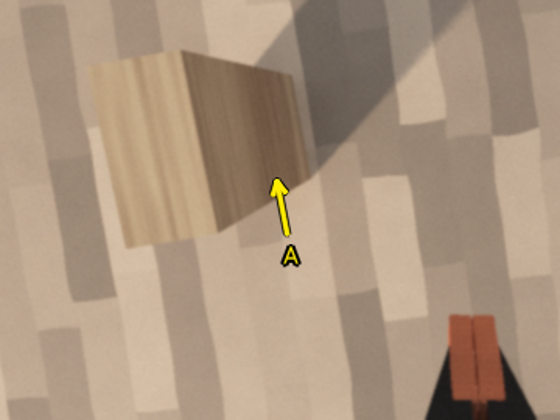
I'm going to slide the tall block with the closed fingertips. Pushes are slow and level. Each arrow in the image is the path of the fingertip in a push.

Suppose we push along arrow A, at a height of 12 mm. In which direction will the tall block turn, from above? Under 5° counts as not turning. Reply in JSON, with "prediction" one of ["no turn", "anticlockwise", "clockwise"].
{"prediction": "no turn"}
